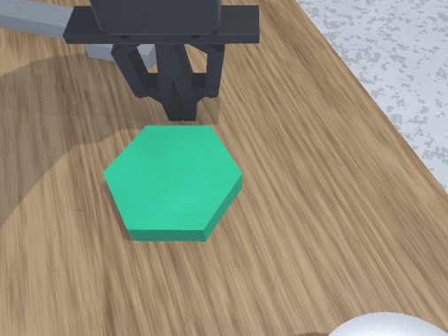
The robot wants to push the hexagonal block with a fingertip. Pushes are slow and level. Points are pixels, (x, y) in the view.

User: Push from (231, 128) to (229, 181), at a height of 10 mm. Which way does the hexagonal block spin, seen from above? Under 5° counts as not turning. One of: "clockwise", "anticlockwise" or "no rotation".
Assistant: clockwise
